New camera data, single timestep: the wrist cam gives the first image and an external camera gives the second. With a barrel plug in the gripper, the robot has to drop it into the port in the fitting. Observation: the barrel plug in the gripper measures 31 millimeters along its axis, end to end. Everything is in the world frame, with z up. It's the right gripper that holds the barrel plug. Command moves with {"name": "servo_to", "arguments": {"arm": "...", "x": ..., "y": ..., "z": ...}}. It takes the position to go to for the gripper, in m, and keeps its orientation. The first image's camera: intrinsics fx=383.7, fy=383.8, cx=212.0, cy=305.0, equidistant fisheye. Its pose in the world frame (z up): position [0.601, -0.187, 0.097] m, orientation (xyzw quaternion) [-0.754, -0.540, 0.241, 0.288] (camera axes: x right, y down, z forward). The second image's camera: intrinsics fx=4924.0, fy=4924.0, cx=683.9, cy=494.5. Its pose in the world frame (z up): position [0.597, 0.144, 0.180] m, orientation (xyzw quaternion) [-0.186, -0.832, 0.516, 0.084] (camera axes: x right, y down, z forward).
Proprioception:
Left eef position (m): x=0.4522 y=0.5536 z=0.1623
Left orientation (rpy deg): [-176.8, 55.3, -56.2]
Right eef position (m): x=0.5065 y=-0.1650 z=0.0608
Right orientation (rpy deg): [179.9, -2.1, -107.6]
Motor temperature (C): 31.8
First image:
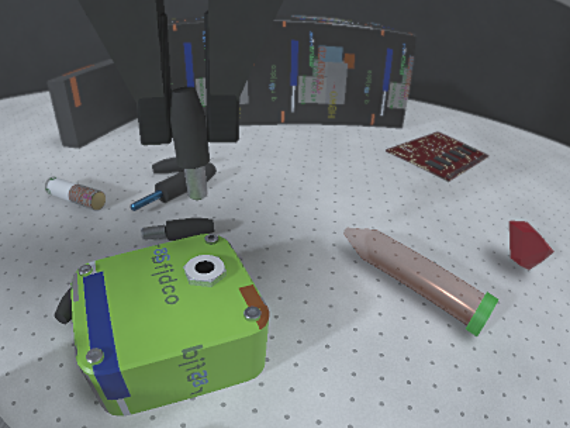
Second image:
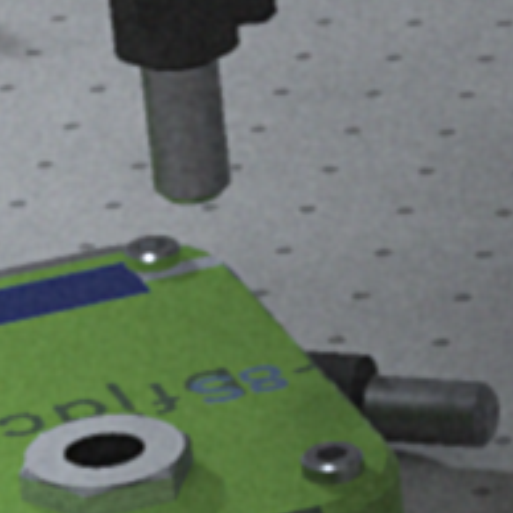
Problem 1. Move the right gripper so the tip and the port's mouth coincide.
{"name": "servo_to", "arguments": {"arm": "right", "x": 0.5146, "y": -0.1669, "z": 0.0419}}
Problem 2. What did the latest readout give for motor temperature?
31.8 C
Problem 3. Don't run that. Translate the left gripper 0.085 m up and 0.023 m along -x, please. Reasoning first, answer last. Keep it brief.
Now at x=0.4522 y=0.5536 z=0.1623
Move by x=-0.0230 y=0.0000 z=0.0850
x: 0.4522 - 0.0230 = 0.4292
y: 0.5536 + 0.0000 = 0.5536
z: 0.1623 + 0.0850 = 0.2473
So: {"name": "servo_to", "arguments": {"arm": "left", "x": 0.4292, "y": 0.5536, "z": 0.2473}}
